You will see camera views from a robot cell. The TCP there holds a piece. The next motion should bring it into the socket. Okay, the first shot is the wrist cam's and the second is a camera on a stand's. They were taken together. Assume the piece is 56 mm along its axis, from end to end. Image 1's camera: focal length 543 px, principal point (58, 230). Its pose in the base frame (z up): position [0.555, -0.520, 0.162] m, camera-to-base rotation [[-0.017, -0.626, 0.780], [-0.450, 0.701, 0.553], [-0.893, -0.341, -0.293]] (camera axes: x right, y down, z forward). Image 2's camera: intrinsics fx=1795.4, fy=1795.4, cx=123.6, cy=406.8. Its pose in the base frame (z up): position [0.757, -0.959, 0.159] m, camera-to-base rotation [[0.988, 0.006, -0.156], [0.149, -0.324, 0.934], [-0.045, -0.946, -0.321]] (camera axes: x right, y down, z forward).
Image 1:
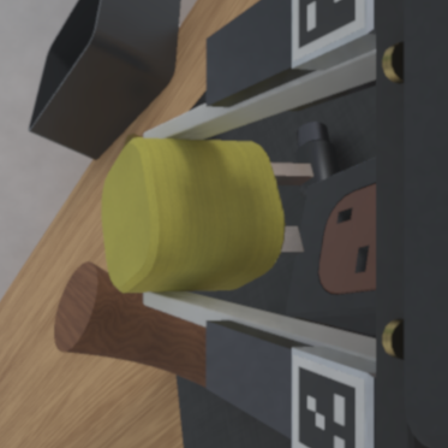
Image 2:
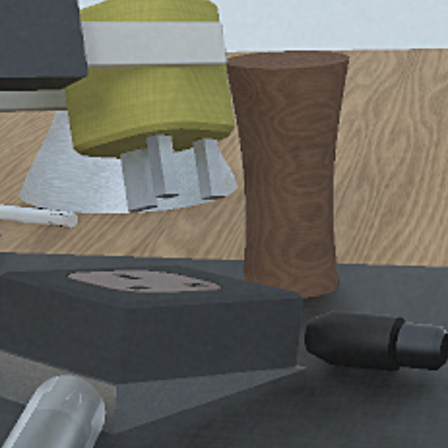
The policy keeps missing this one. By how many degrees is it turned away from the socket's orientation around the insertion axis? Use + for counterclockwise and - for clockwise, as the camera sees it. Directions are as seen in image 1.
10°

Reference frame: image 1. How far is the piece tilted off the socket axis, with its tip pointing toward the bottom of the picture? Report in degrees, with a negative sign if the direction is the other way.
-17

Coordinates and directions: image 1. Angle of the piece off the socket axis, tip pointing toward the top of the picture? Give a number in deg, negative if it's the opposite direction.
17

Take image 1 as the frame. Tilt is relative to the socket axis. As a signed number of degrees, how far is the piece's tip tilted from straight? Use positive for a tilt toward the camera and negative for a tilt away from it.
-8°

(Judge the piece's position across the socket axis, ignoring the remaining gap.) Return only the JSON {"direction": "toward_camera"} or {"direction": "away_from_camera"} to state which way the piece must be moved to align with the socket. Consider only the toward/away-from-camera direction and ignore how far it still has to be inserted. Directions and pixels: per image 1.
{"direction": "toward_camera"}

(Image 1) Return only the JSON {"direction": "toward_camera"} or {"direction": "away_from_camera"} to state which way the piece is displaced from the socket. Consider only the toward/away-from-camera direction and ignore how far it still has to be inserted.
{"direction": "away_from_camera"}
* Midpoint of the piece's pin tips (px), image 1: (292, 218)
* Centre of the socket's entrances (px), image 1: (365, 236)
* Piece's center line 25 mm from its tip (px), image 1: (219, 218)
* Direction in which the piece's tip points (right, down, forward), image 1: [0.98, 0.00, 0.21]
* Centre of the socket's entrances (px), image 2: (144, 280)
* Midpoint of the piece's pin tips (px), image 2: (164, 204)
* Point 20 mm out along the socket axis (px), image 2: (150, 211)
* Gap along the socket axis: 21.7 mm
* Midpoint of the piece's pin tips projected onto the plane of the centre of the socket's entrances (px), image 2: (157, 280)
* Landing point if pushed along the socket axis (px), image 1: (353, 240)

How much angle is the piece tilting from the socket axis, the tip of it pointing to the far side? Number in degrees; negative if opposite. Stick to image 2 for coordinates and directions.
-13

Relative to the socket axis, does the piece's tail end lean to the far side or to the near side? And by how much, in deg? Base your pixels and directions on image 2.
Far side, 13 degrees
